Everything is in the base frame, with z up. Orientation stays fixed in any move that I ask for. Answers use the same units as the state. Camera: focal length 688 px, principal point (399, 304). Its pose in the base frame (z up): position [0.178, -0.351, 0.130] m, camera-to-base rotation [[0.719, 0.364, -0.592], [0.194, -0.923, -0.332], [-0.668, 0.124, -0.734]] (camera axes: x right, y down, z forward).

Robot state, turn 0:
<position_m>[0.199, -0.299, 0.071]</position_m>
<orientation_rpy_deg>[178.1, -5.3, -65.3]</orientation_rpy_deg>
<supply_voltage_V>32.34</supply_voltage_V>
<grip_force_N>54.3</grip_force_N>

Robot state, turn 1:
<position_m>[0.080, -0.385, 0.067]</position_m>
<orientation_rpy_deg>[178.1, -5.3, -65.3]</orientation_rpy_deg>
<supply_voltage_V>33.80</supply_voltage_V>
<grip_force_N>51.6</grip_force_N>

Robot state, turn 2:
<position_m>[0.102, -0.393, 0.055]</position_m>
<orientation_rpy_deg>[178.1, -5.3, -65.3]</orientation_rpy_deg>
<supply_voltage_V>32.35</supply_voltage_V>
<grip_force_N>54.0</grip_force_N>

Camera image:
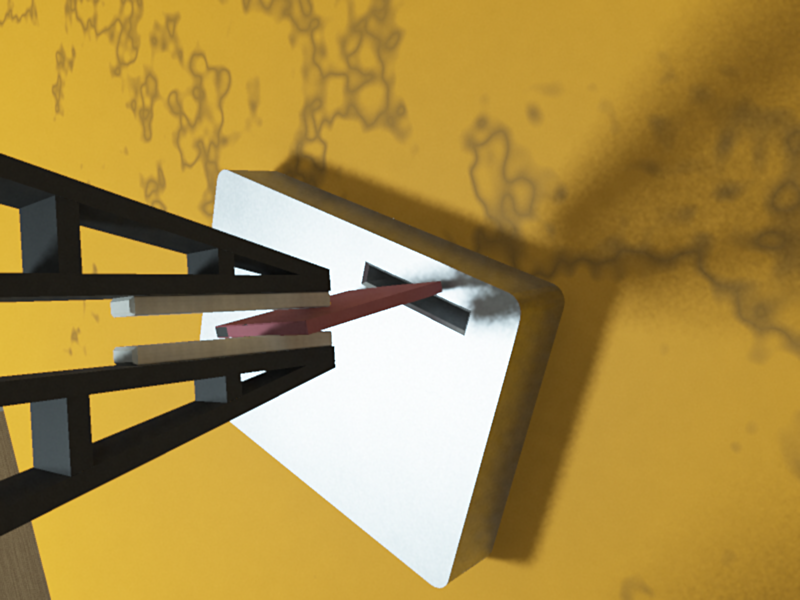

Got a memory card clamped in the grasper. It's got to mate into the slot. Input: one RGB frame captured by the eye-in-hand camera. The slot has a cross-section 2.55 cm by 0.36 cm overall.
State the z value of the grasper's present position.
0.055 m
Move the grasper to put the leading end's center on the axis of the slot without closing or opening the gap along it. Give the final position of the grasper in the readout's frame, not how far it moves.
[0.106, -0.393, 0.055]
